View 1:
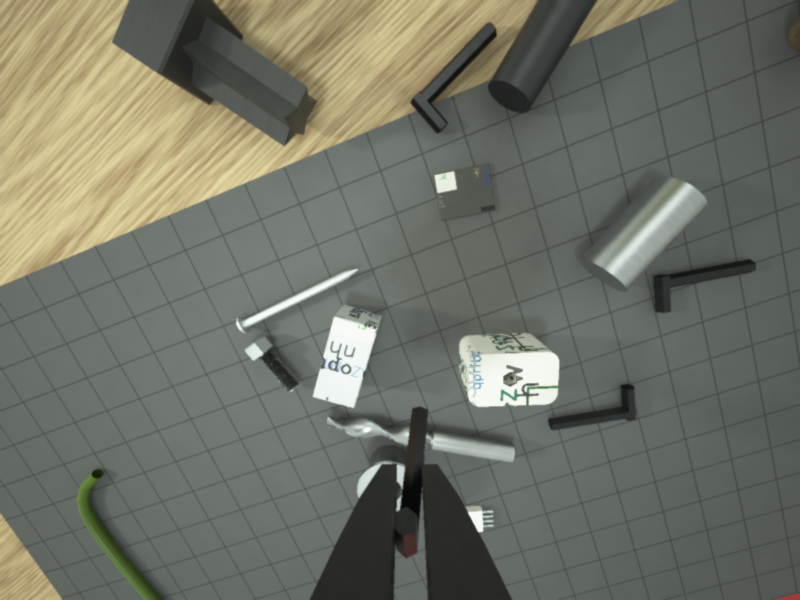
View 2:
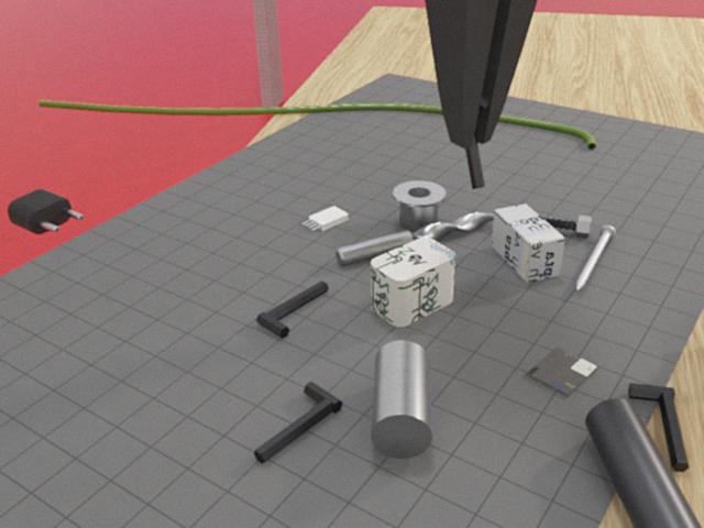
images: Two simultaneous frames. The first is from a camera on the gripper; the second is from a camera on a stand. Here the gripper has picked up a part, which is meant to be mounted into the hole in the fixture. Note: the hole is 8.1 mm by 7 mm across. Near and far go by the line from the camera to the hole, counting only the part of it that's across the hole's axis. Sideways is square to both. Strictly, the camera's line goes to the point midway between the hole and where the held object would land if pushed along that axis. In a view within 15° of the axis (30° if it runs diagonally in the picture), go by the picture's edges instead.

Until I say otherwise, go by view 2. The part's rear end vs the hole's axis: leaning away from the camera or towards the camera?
Away

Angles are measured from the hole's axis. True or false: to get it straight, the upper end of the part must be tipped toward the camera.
True

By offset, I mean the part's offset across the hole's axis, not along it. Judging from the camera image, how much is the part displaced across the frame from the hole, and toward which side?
32.4 mm toward the right

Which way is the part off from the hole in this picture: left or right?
right

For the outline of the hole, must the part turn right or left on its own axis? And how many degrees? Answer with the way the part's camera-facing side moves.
Right, 2°

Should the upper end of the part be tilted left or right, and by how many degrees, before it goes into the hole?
Right, 13 degrees

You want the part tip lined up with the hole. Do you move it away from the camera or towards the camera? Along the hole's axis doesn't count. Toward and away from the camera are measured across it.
Towards

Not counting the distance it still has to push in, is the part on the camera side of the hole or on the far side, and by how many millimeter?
On the far side, 31.1 mm.
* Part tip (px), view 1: x=420, y=410
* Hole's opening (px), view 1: x=510, y=379
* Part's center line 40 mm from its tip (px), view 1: x=409, y=520
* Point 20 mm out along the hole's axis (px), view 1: x=524, y=399
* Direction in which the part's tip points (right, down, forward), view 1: [0.13, -0.63, 0.77]
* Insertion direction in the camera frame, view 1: [0.02, -0.21, 0.98]
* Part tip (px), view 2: x=478, y=188
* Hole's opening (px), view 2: x=415, y=257
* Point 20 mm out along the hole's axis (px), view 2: x=416, y=225
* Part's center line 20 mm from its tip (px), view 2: x=472, y=152
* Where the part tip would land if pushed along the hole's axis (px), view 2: x=475, y=232
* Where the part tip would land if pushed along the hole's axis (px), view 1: x=418, y=380
